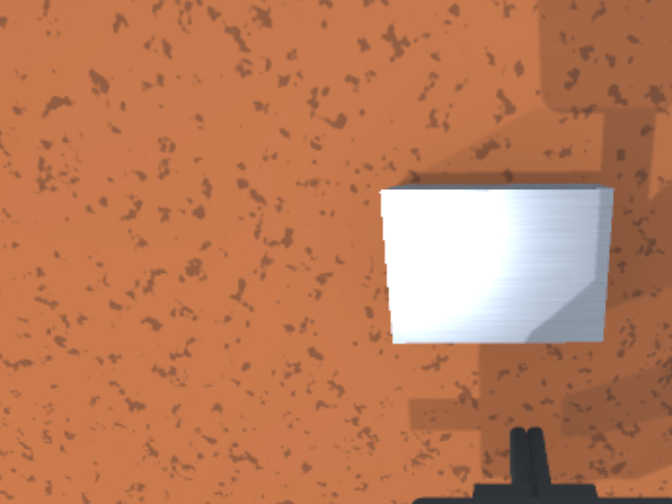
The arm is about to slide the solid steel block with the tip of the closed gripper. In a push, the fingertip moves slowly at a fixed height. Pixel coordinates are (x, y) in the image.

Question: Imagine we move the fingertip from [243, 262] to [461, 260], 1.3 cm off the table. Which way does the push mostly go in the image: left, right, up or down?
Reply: right

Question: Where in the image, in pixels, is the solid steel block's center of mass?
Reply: [497, 261]

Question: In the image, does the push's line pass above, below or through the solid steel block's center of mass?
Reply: Through it

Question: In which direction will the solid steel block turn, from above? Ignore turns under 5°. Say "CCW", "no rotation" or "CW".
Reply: no rotation
